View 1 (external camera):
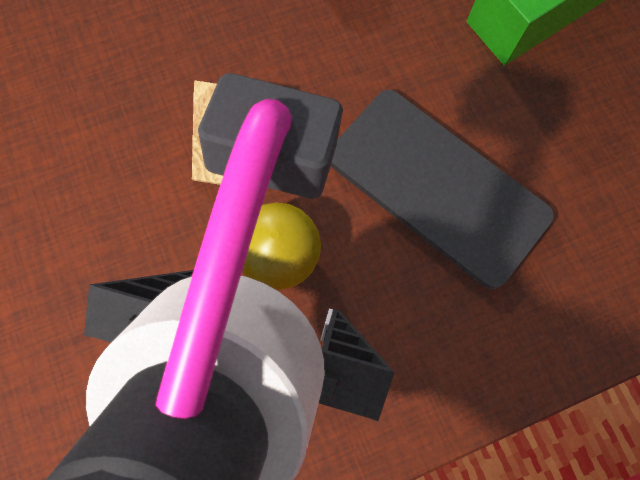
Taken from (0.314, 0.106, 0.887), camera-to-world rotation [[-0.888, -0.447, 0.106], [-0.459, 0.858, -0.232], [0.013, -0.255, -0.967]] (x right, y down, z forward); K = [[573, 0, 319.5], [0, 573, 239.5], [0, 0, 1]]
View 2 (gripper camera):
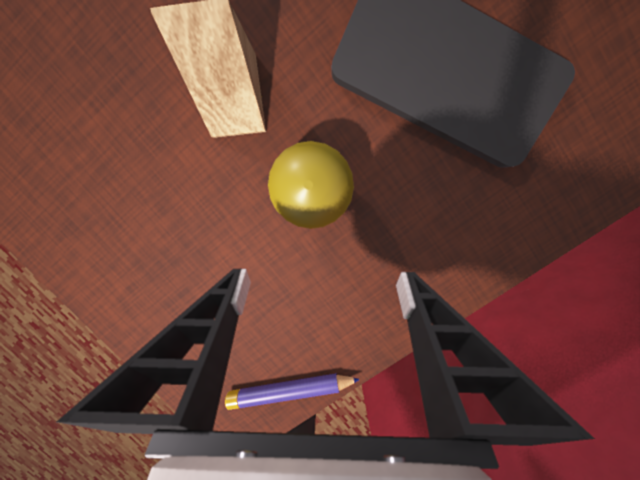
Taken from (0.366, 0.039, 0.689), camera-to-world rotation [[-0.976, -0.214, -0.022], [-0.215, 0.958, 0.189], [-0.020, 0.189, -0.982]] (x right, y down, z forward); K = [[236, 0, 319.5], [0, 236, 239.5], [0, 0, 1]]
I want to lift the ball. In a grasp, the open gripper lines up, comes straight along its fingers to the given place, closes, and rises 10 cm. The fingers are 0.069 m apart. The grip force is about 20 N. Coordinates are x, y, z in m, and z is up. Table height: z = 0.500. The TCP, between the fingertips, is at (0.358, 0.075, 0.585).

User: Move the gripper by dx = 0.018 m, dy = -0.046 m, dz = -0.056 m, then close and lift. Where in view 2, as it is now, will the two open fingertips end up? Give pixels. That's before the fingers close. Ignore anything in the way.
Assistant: (260, 175) and (365, 176)

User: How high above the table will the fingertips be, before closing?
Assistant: 0.029 m

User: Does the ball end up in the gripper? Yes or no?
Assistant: Yes

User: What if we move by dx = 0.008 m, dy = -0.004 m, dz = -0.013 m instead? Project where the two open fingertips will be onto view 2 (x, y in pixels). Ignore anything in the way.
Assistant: (241, 256) and (376, 259)

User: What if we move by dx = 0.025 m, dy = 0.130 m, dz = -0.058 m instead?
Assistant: (215, 394) and (301, 396)

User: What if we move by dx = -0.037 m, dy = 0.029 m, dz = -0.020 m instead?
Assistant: (314, 324) and (435, 327)

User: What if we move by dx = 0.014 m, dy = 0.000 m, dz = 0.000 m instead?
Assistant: (219, 269) and (369, 272)

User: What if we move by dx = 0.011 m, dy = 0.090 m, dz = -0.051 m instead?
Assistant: (236, 361) and (328, 363)

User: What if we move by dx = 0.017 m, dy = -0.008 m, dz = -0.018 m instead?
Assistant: (230, 243) and (360, 245)
